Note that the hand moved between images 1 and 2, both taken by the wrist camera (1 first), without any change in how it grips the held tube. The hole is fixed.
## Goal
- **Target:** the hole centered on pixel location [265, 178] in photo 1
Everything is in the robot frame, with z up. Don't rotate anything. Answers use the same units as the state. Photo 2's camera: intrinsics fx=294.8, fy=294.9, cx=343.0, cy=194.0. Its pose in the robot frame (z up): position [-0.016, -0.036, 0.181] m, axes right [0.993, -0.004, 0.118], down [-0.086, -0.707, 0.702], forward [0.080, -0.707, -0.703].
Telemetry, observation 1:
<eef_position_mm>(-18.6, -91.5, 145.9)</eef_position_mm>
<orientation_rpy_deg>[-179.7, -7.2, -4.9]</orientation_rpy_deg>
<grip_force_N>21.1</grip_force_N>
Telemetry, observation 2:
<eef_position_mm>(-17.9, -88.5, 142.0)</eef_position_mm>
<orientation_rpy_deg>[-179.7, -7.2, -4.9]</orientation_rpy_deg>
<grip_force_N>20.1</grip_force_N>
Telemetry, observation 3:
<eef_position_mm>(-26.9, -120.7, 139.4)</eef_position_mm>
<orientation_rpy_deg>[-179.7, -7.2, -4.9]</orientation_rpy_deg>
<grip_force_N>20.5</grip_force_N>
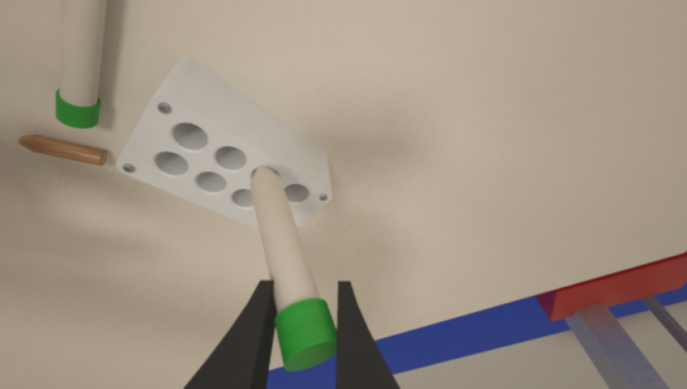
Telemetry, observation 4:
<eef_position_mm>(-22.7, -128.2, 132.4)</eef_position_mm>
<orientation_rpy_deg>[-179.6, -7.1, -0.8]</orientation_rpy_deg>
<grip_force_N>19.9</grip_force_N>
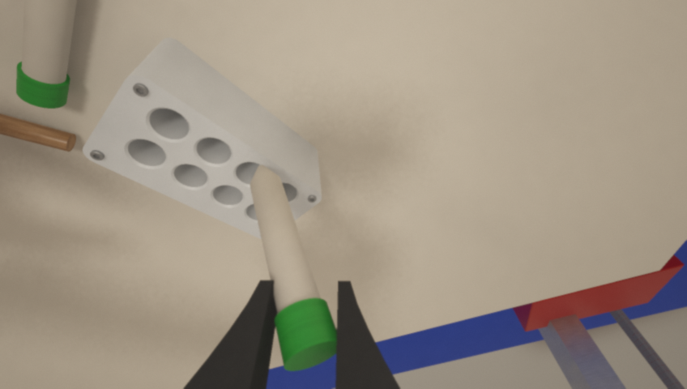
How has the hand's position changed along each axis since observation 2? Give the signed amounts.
(-4.8, -39.7, -9.6)
